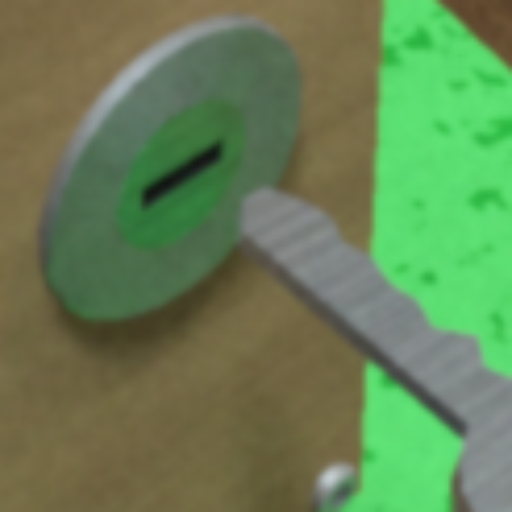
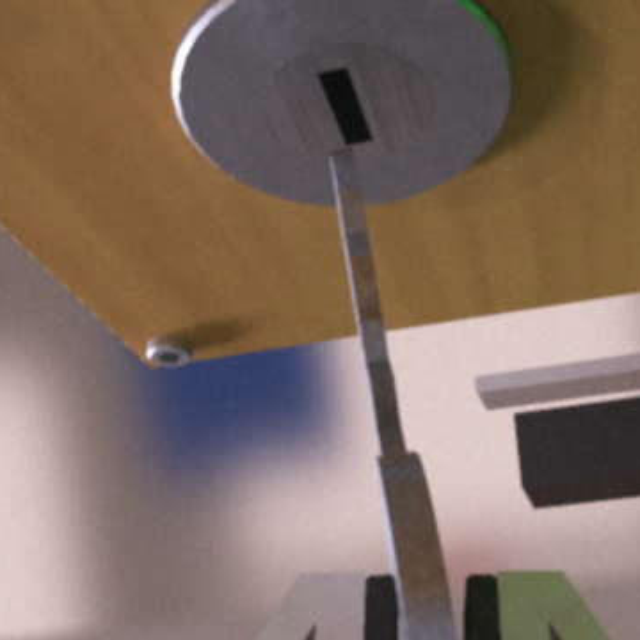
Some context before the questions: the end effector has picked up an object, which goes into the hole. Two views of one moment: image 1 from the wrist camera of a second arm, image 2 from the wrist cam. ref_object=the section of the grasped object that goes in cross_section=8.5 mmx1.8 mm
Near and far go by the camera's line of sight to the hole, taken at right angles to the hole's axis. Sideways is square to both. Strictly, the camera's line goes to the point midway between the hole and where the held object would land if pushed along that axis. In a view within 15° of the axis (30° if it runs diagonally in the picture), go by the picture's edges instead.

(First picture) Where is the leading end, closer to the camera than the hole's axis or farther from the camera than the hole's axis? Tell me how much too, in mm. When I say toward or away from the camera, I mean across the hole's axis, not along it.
Farther, 1.0 mm
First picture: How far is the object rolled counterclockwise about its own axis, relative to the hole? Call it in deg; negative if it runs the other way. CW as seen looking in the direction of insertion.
-11
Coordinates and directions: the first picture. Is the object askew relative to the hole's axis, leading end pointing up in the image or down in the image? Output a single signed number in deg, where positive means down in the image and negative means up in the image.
-3
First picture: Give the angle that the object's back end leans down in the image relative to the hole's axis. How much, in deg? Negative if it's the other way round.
3
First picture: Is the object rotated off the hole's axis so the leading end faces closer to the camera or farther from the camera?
Closer
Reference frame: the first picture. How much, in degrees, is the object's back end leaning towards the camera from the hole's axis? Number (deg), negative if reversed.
-5
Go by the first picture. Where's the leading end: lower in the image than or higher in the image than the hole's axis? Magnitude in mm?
Higher, 1.7 mm
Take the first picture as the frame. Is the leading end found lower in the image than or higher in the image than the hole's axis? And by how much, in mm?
Higher, 1.7 mm
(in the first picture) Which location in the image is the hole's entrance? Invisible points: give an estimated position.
(182, 173)
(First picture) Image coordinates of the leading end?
(252, 200)
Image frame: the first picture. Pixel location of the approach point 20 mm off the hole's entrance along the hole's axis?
(351, 299)
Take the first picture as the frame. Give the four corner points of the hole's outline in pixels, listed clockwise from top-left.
(140, 189), (223, 136), (223, 158), (141, 211)
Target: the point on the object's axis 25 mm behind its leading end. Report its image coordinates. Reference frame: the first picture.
(472, 386)
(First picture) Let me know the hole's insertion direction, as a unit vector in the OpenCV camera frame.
[-0.72, -0.40, 0.56]
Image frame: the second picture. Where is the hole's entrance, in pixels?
(346, 108)
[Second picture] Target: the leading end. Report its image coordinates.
(342, 159)
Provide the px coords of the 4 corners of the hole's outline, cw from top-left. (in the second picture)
(316, 72), (346, 66), (373, 140), (346, 145)
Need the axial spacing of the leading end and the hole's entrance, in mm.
6.5 mm
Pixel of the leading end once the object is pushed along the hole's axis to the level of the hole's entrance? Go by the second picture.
(338, 92)
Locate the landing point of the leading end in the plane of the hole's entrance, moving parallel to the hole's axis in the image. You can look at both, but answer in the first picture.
(199, 161)
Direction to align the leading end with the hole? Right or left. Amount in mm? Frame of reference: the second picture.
Right, 0.6 mm
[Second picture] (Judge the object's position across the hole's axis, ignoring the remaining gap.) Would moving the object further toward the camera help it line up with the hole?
No
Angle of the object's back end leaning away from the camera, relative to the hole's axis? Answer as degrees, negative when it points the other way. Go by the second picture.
-1
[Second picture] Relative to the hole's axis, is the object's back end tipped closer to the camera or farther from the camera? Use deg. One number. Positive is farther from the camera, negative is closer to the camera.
-1
